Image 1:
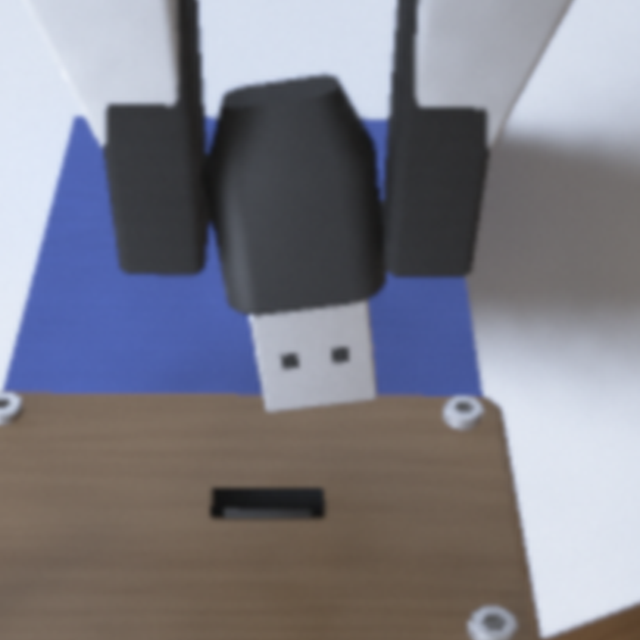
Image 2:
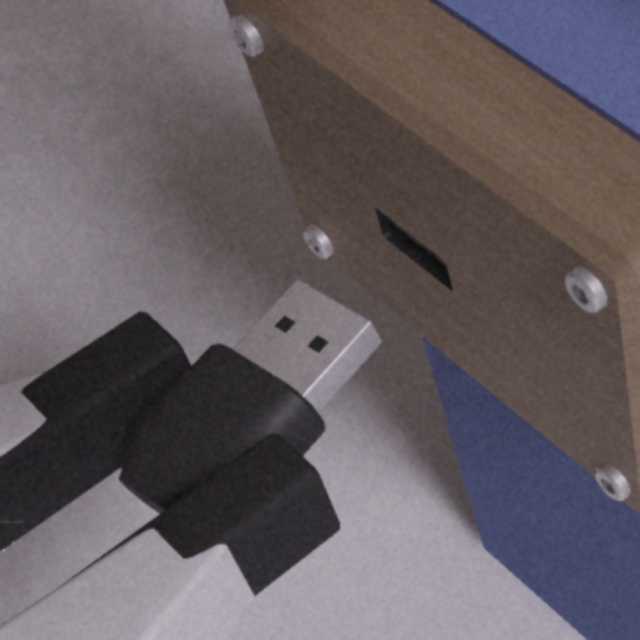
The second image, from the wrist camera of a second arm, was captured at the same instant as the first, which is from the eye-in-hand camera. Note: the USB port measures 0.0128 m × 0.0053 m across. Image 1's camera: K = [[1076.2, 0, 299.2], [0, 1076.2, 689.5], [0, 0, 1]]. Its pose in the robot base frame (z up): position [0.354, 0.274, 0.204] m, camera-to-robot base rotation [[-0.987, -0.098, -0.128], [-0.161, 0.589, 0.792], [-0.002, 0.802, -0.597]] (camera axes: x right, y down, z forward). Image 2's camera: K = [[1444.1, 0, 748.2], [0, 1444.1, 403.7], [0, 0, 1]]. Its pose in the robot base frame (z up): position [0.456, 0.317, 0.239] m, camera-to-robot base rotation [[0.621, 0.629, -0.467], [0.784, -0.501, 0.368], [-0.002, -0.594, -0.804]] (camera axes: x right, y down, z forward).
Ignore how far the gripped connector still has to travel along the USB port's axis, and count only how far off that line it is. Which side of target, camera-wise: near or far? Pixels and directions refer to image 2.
Far.
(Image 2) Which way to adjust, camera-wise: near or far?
Near.
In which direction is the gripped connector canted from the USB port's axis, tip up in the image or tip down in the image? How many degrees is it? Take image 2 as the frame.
Up, 12°
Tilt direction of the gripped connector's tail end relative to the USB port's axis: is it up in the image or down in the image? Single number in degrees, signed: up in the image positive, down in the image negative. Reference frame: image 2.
-12
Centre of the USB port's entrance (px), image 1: (267, 503)
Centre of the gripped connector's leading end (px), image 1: (321, 396)
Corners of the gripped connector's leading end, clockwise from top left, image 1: (268, 392), (375, 379), (377, 400), (266, 413)
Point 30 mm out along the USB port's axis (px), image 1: (262, 253)
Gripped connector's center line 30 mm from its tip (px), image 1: (280, 97)
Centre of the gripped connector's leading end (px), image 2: (340, 309)
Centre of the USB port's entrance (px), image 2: (413, 249)
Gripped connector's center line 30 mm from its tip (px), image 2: (161, 504)
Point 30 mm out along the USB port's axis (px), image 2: (191, 404)
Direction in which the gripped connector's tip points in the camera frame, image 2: [0.56, -0.74, 0.37]
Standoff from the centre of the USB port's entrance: 8.2 mm
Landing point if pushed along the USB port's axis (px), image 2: (395, 270)
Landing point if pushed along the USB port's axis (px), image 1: (319, 454)
